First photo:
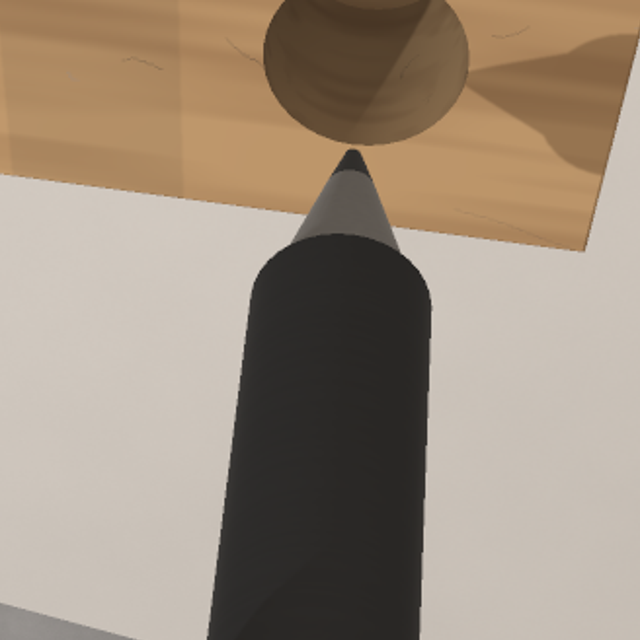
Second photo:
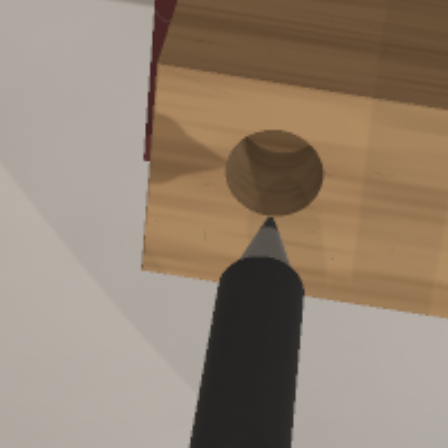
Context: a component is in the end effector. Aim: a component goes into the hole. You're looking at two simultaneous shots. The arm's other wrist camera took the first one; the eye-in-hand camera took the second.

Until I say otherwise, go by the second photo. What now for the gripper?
It's lined up and straight, so slide it straight in.
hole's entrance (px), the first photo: (365, 59)
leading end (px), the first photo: (353, 155)
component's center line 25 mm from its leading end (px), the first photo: (338, 339)
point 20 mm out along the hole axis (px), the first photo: (355, 188)
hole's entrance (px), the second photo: (274, 174)
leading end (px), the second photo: (270, 220)
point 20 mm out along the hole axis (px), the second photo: (266, 234)
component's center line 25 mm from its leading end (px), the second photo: (259, 306)
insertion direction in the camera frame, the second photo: [0.10, -0.69, 0.71]
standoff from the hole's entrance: 15.3 mm
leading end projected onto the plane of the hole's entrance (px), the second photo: (276, 174)
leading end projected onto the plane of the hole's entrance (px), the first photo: (361, 58)
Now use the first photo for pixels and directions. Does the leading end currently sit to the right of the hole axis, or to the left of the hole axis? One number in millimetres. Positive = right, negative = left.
-0.4
